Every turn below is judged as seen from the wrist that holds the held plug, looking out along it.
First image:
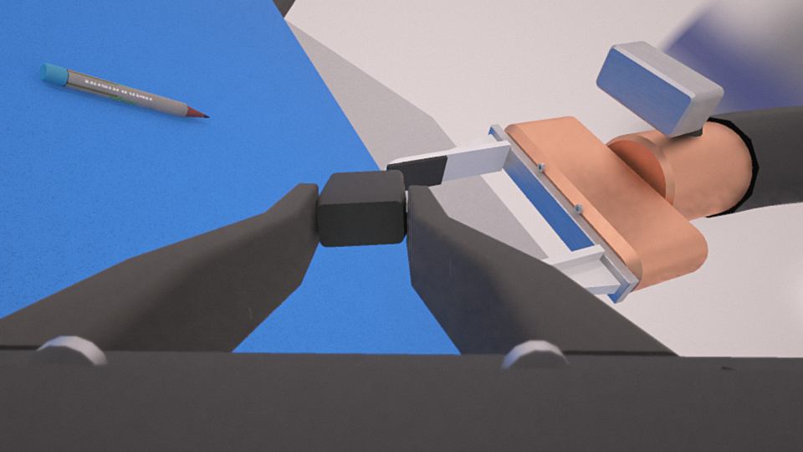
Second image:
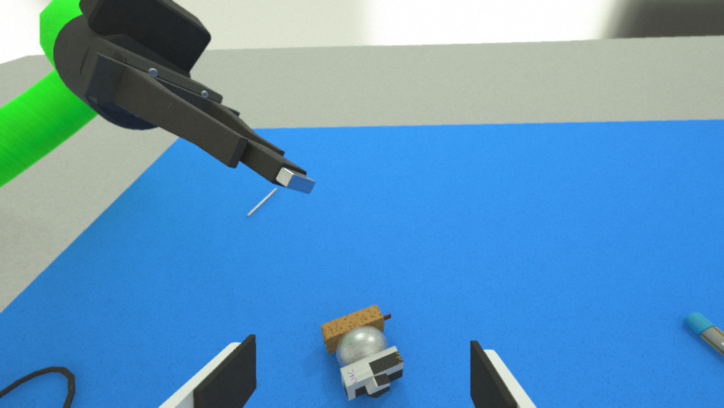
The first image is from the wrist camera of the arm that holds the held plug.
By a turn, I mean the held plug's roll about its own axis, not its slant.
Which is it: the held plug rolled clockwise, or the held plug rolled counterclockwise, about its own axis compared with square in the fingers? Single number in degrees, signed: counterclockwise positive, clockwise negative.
+4
